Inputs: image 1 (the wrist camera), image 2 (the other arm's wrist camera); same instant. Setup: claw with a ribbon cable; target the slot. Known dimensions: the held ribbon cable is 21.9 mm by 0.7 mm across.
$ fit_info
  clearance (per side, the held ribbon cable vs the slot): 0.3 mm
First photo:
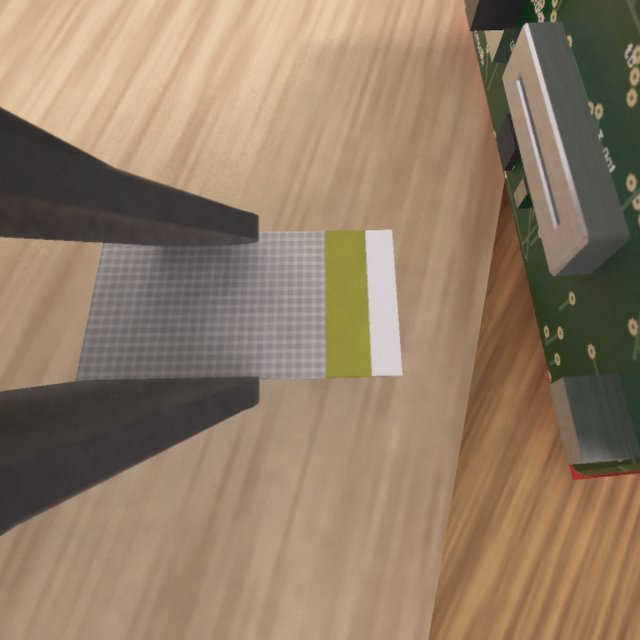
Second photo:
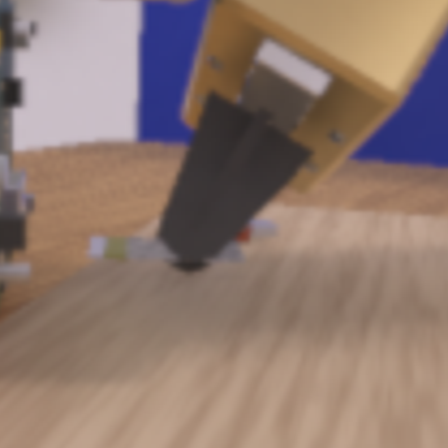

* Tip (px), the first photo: x=396, y=298
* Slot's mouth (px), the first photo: x=536, y=145
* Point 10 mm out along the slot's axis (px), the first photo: x=459, y=149
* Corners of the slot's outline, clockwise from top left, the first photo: x=519, y=74, x=558, y=221, x=555, y=226, x=517, y=80
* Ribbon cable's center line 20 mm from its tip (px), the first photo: x=253, y=300
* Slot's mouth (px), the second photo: x=23, y=198
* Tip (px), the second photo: x=90, y=246
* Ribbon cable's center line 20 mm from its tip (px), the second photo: x=162, y=249
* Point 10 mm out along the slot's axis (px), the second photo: x=62, y=198
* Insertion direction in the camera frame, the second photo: [-1.00, -0.02, -0.04]
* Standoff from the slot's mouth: 0.018 m
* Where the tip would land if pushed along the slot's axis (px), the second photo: x=25, y=245
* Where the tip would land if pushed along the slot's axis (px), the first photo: x=521, y=290
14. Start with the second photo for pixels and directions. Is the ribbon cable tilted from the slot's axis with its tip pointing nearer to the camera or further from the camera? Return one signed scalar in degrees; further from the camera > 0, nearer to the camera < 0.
3
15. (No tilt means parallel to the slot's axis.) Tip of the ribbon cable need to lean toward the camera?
Yes
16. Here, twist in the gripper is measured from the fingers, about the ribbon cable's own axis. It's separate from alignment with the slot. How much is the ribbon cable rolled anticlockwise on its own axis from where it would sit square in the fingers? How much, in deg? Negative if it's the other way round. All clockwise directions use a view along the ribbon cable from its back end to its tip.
23
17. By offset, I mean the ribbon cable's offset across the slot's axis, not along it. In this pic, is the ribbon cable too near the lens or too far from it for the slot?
Too far
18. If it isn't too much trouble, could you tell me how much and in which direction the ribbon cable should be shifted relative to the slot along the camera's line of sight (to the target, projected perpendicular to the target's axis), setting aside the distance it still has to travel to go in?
17 mm toward the camera
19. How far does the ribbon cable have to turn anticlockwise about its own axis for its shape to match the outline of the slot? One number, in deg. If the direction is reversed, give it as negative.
-3
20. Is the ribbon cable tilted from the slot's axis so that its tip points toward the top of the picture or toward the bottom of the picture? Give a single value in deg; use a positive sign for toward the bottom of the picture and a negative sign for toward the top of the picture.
-1
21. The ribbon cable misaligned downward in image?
Yes
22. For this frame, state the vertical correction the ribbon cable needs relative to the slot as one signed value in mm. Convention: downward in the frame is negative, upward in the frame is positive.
+13 mm
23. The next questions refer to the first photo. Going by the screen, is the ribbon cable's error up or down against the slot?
The error is down on the screen.
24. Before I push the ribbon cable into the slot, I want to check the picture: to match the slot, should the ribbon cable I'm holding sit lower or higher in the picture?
higher
